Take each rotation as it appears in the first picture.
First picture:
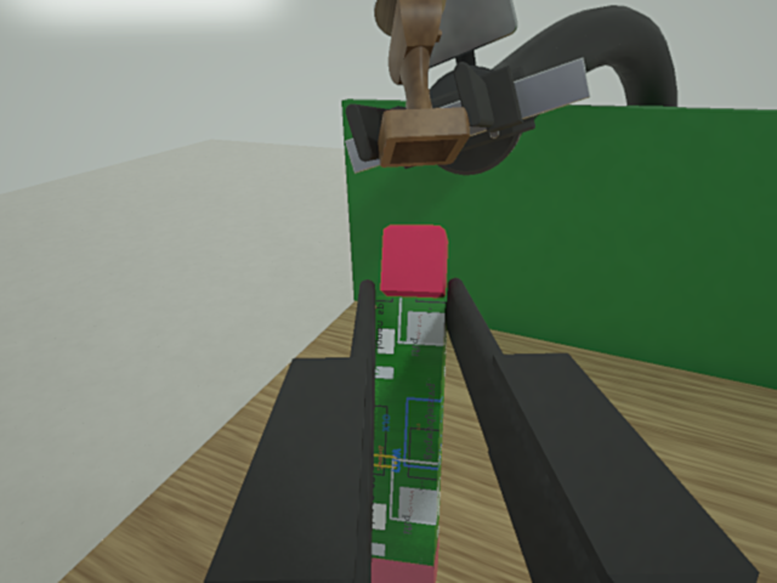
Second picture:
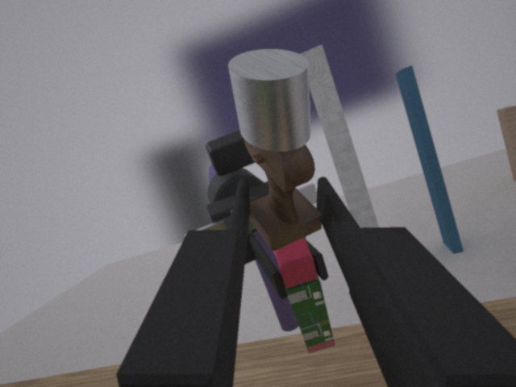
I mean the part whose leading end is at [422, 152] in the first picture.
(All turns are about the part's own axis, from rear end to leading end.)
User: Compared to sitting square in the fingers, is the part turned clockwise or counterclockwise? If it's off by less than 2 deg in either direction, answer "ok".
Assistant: clockwise
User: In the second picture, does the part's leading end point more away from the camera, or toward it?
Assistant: away
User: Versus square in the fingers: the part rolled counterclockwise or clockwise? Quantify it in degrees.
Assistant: 26 deg clockwise
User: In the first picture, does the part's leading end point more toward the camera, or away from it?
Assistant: toward
